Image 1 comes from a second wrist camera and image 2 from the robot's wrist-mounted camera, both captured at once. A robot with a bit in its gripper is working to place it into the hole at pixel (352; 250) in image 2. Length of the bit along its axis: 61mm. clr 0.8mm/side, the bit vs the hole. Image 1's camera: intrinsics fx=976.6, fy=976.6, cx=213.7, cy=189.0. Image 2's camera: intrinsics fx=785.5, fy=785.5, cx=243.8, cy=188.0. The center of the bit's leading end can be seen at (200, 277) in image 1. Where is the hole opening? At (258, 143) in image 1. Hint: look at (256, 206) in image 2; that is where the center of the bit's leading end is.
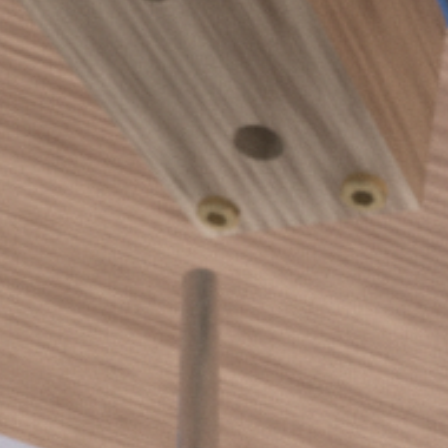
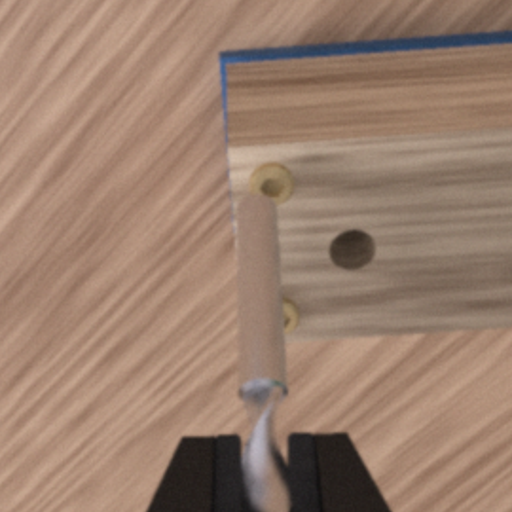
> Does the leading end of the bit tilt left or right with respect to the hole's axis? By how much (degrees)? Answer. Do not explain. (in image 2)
Right, 4°

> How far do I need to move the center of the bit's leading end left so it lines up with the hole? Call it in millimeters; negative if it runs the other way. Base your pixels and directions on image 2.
-11.1

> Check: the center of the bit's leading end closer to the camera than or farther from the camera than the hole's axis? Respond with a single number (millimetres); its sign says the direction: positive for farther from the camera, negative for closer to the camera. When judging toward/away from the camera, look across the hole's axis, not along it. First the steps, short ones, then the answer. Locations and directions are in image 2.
Image 2: leading end at (256, 206), hole at (352, 250)
Image 1: leading end at (200, 277), hole at (258, 143)
Let g be the gap along the axis, d the offset away from image 2's camera, and s the offset to the right in image 2
s ≈ -11.1 mm
In image 2 it looks -8.2 mm out along the axis: 0.53 g + 0.84 d + 0.08 s = -8.2
In image 1 it looks 19.2 mm out along the axis: 0.76 g - 0.46 d - 0.46 s = 19.2
Solving: g = 9.6 mm, d = -14.8 mm
=> -14.8

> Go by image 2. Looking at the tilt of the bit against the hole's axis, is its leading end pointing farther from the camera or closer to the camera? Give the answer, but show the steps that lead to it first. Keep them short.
Leading end at (256, 206)
30 mm back along its center line: (264, 423)
If it were straight, that would be at (270, 365)
The difference has a component of 62.6 px farther from the camera
At about 8.62 px/mm, that's 62.6 / 8.62 = 7.3 mm
Its rear end leans asin(7.3 / 30) = 14° that way, so its leading end points closer to the camera
=> Closer
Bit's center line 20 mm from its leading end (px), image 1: (198, 409)
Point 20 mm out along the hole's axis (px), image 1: (221, 274)
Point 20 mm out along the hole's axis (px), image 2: (377, 338)
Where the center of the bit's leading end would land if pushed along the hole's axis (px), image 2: (254, 172)
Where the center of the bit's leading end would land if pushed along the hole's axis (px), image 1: (217, 220)
